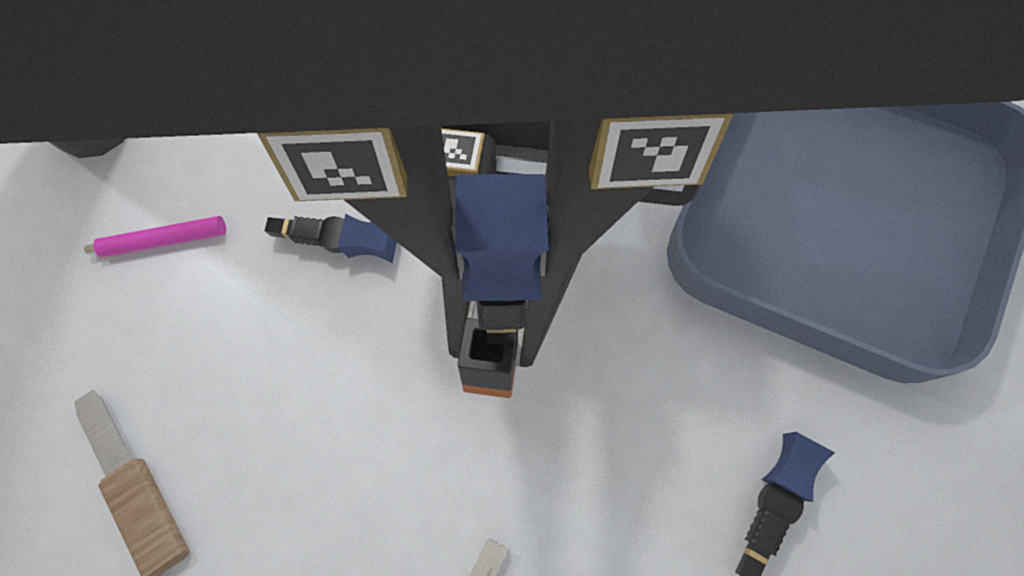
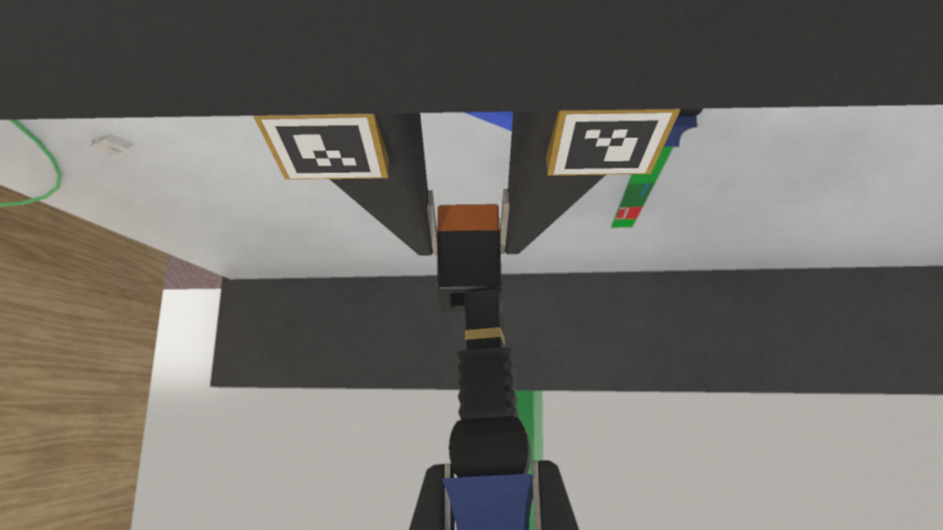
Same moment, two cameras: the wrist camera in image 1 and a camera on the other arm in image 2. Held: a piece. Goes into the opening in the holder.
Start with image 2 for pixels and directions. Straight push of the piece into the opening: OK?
Not yet. Turn the piece 9° clockwise, as seen from its tail end. Move the piece 3.5 mm to the left and 4.6 mm further from the camera. Then slide it straight in.

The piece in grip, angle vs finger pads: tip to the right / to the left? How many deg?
1° left

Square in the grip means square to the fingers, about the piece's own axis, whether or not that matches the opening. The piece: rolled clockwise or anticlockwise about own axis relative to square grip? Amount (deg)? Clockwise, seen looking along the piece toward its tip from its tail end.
1° clockwise
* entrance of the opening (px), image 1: (488, 345)
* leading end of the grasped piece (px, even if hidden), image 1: (501, 330)
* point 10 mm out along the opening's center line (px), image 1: (486, 331)
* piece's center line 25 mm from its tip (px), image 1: (501, 296)
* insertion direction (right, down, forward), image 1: [0.01, 0.45, 0.89]
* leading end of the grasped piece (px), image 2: (483, 296)
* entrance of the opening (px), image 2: (469, 300)
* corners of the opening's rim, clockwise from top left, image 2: (450, 293), (488, 293), (487, 307), (451, 307)
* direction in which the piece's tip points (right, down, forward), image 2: [-0.03, -0.91, 0.40]
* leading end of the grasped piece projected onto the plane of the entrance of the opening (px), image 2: (483, 293)
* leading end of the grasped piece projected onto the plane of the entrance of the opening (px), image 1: (501, 332)

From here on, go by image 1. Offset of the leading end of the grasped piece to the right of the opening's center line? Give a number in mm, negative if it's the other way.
4.3

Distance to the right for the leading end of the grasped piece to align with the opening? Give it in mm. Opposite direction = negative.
-4.3

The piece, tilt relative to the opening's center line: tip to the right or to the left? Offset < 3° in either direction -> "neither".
neither

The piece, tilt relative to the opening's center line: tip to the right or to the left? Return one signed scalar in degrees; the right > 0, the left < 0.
-1
